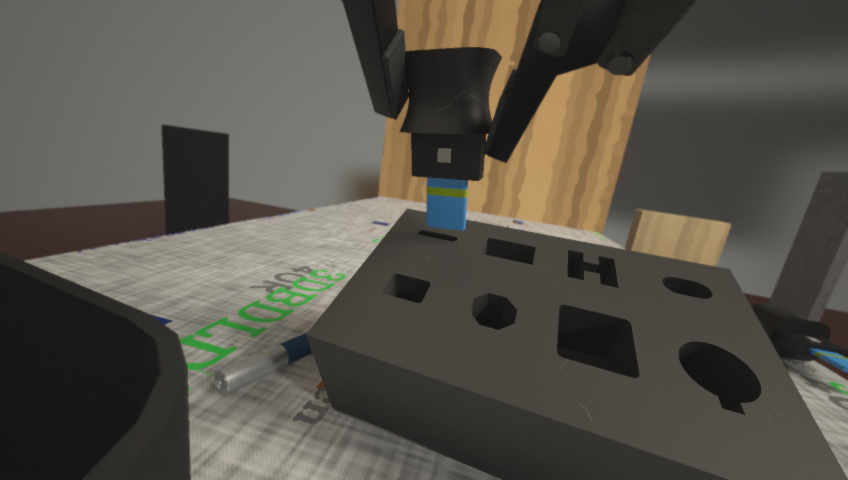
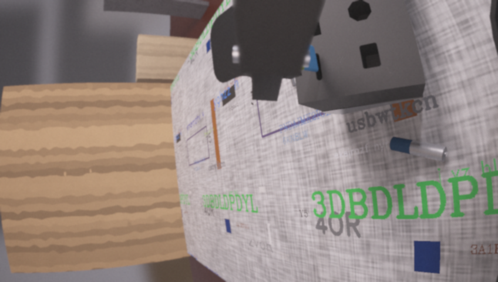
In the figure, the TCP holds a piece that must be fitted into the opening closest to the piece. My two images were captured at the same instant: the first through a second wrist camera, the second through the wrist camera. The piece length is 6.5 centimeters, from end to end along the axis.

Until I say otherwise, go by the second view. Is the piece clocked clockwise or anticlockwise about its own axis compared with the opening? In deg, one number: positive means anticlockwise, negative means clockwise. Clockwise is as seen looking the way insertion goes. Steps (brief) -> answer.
Across its tip, its midline runs from (312, 46) to (316, 71)
Matched to the opening, that would run from (312, 46) to (316, 71)
So it's rolled about 0°
Answer: 0
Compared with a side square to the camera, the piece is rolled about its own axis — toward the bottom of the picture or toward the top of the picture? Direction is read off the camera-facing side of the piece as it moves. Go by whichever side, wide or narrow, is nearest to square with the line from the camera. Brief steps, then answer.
Across its tip, its midline runs from (312, 46) to (316, 71)
Square to the camera, that would run from (317, 46) to (311, 71)
So it's rolled about 27° toward the top of the picture
Answer: up
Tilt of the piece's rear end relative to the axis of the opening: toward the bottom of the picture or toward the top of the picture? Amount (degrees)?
down, 6°
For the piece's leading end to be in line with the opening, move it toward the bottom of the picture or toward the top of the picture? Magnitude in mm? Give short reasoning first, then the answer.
Tip at (314, 58), opening at (317, 66)
Gap along the axis ≈ 5.2 mm
Pushed straight in, it lands at (317, 61)
Its miss has a component of 5.6 px toward the top of the picture
Scale that way ≈ 1.48 px/mm
Offset = 5.6 / 1.48 = 3.8 mm
Answer: down, 3.8 mm
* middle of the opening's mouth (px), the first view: (437, 235)
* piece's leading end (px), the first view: (445, 227)
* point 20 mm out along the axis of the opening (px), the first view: (437, 195)
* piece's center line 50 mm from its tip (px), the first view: (449, 101)
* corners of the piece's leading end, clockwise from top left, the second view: (310, 47), (313, 46), (318, 70), (315, 71)
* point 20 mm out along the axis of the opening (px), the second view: (305, 58)
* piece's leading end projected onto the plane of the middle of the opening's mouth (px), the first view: (445, 237)
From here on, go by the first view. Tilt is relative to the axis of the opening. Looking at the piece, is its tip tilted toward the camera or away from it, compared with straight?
toward
